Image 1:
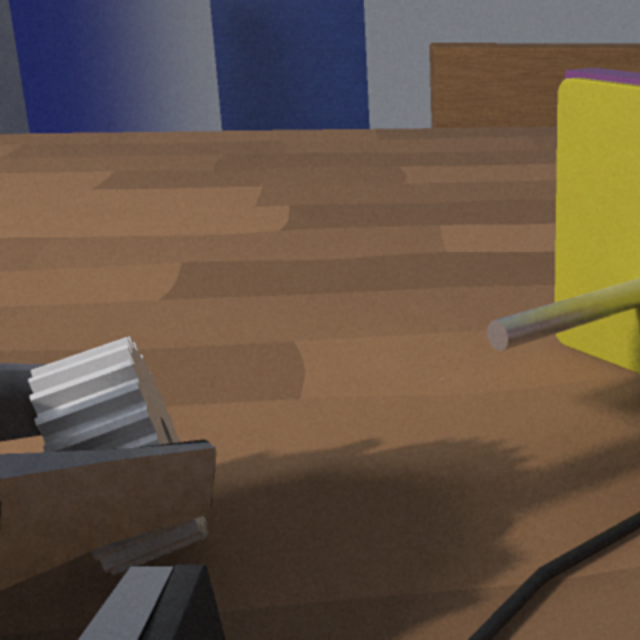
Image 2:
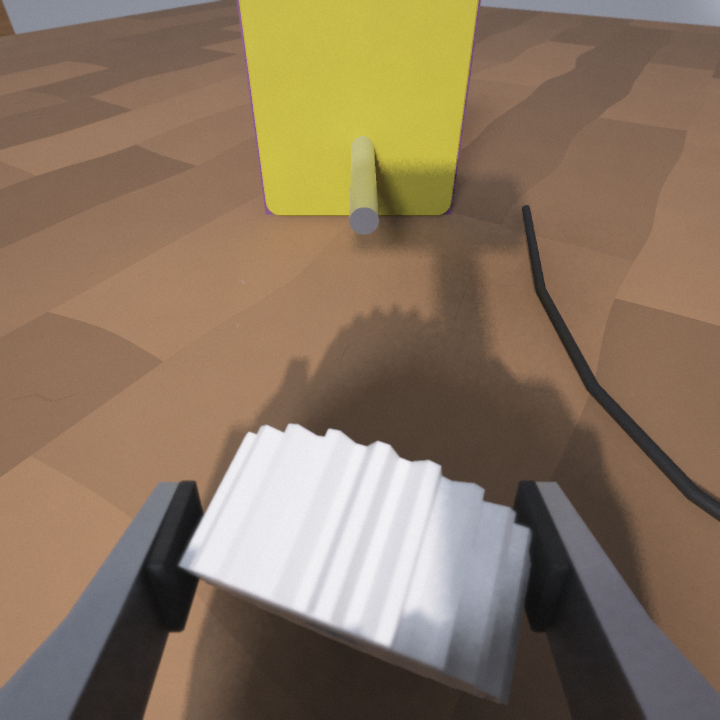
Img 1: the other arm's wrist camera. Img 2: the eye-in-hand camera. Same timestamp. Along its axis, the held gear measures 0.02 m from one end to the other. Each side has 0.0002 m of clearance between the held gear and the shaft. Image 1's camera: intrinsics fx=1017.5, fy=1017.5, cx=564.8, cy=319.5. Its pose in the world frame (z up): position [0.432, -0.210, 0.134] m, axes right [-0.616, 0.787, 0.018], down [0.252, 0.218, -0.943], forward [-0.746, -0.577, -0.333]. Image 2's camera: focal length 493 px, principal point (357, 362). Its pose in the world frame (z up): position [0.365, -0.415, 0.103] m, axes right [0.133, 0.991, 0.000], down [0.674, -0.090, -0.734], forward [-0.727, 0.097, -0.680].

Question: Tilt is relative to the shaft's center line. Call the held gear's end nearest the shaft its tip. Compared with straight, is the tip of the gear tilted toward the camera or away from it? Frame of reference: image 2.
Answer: The tip is tilted 14° toward the camera.
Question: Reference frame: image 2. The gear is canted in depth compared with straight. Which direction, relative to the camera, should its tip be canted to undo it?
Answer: Away from the camera
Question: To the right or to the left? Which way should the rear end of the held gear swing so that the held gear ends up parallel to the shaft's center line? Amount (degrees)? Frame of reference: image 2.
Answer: 20° right
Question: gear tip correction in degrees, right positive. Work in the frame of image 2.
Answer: -20
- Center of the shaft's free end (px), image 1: (497, 335)
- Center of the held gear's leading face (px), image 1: (168, 436)
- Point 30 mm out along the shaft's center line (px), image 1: (412, 361)
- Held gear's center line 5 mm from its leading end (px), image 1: (146, 445)
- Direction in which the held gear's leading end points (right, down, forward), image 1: [0.89, -0.35, 0.29]
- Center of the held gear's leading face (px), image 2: (378, 501)
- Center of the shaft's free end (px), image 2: (364, 221)
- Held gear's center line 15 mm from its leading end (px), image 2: (346, 597)
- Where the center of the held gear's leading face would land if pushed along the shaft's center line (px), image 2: (368, 220)
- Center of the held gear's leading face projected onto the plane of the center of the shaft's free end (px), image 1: (500, 335)
